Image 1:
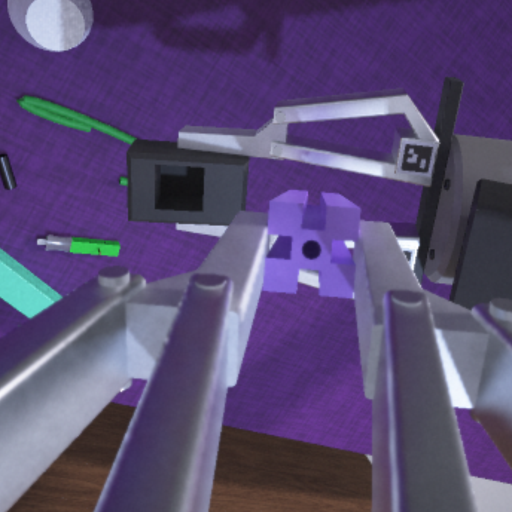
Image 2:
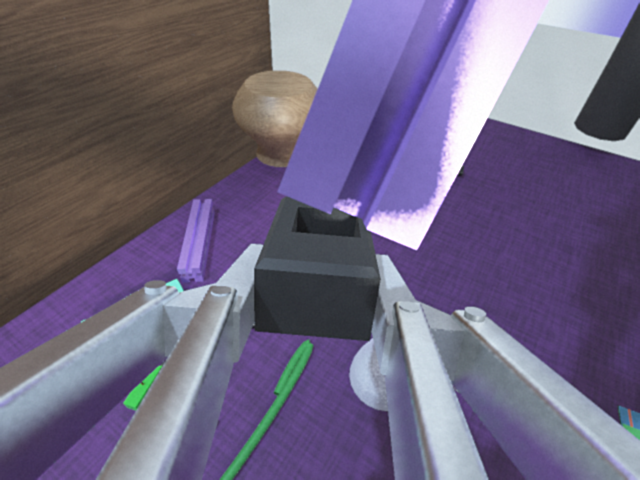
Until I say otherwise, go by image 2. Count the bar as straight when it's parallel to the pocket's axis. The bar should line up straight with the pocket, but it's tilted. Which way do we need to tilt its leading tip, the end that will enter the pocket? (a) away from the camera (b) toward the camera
a

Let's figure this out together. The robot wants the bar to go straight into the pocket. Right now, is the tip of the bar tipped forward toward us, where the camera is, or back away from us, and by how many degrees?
Forward toward us, 10 degrees.

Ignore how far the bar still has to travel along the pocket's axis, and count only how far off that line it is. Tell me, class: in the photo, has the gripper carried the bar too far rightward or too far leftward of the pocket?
It has carried it too far rightward.

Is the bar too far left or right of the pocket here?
right

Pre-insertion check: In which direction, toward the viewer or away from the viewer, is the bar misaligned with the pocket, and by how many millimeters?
Toward the viewer, 55.9 mm

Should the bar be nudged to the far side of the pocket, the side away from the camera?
Yes

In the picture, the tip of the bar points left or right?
left
